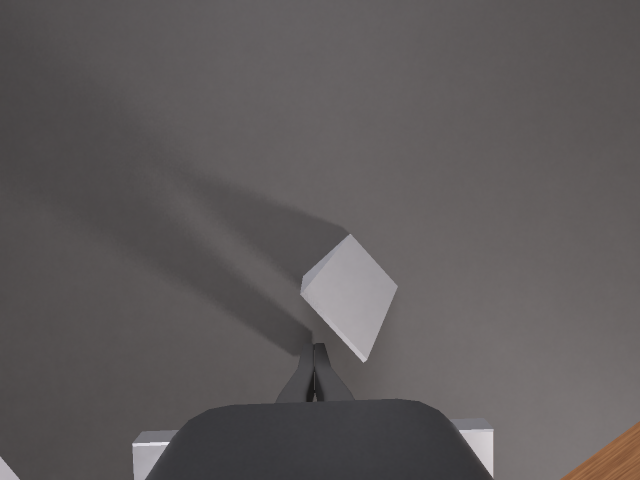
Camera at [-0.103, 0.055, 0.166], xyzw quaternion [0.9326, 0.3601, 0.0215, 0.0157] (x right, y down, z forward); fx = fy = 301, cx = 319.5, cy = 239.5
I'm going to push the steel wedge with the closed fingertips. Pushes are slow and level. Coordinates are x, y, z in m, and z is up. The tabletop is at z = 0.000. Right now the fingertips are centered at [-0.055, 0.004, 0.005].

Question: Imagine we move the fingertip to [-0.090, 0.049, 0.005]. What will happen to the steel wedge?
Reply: It slides, and turns clockwise by about 35° (seen from above).

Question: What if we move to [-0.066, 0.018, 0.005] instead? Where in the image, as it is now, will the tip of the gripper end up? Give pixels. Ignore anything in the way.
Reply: [317, 321]

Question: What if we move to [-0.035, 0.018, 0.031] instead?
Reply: [366, 383]

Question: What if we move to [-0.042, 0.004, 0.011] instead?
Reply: [331, 376]

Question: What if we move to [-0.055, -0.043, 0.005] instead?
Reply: [256, 418]

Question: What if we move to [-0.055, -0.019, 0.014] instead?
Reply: [284, 395]
